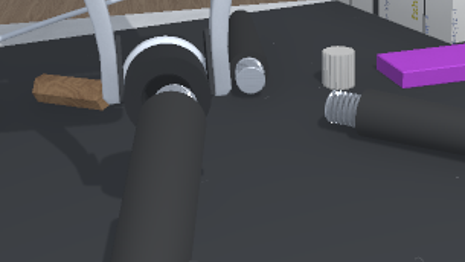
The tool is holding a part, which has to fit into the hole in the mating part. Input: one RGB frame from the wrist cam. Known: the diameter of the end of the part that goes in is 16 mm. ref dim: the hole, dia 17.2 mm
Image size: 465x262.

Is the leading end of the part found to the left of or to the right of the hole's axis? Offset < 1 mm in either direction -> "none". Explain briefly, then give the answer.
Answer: Leading end at (174, 104), hole at (167, 98)
Gap along the axis ≈ 11.6 mm
Pushed straight in, it lands at (173, 93)
Its miss has a component of 6.2 px to the right
Scale that way ≈ 2.76 px/mm
Offset = 6.2 / 2.76 = 2.2 mm
=> Right
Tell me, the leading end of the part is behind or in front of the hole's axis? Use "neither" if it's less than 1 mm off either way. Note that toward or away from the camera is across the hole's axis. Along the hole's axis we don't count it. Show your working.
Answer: Leading end at (174, 104), hole at (167, 98)
Gap along the axis ≈ 11.6 mm
Pushed straight in, it lands at (173, 93)
Its miss has a component of 4.6 px toward the viewer
Scale that way ≈ 2.6 px/mm
Offset = 4.6 / 2.6 = 1.8 mm
=> In front
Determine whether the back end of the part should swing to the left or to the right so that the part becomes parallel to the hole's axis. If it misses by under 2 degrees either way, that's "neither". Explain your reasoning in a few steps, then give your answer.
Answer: Leading end at (174, 104)
50 mm back along its center line: (165, 168)
If it were straight, that would be at (183, 168)
The difference has a component of 18.1 px to the left
At about 3.58 px/mm, that's 18.1 / 3.58 = 5.1 mm
Its back end leans asin(5.1 / 50) = 6° that way, so its leading end points to the right
=> Right
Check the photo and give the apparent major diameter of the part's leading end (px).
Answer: 42 px
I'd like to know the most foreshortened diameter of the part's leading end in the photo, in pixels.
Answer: 39 px
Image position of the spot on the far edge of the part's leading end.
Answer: (177, 124)
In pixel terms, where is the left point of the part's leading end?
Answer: (154, 106)
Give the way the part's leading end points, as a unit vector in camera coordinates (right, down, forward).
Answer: [0.10, -0.25, 0.96]
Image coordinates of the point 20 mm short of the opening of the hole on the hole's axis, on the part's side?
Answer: (169, 119)
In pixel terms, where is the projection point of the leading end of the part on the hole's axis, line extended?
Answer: (168, 110)
